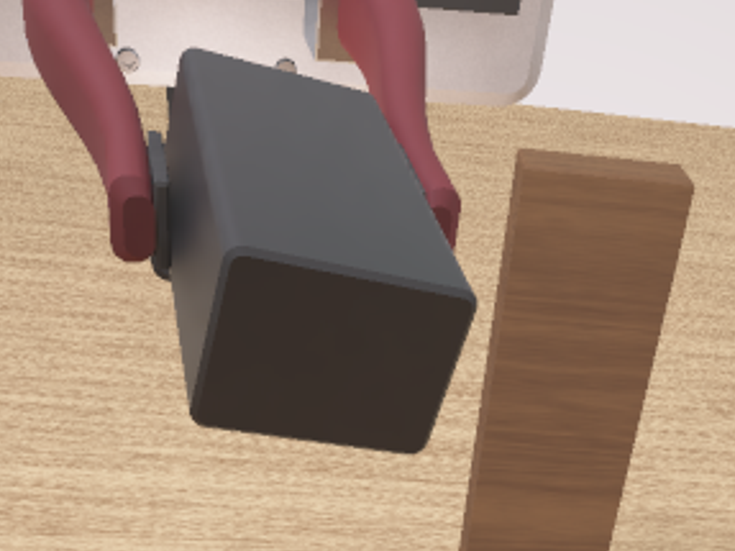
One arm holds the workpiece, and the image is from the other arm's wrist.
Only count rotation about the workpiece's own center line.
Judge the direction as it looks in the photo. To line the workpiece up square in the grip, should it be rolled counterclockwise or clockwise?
counterclockwise

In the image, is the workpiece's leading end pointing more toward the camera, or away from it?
toward
